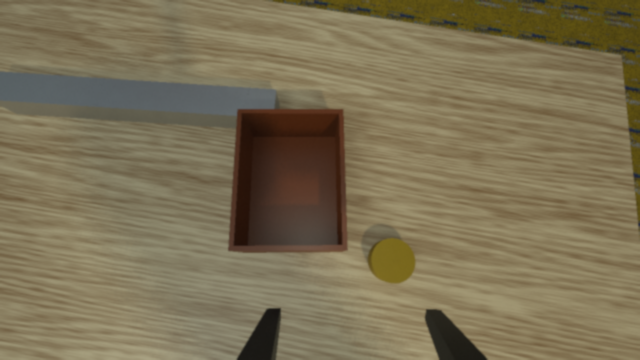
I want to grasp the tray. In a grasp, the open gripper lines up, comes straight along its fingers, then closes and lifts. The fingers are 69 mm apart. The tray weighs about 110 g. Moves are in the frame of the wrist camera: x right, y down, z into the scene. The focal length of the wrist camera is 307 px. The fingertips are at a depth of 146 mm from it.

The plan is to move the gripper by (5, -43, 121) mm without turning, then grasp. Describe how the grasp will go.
It's held firmly, and lifts cleanly.
